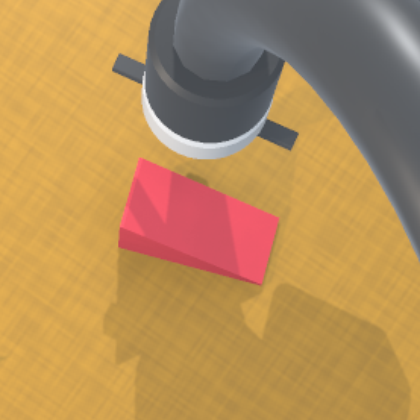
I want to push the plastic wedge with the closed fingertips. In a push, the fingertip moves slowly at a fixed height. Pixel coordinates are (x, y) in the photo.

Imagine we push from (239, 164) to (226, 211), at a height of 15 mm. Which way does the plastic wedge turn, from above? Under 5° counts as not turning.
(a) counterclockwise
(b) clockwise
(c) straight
b
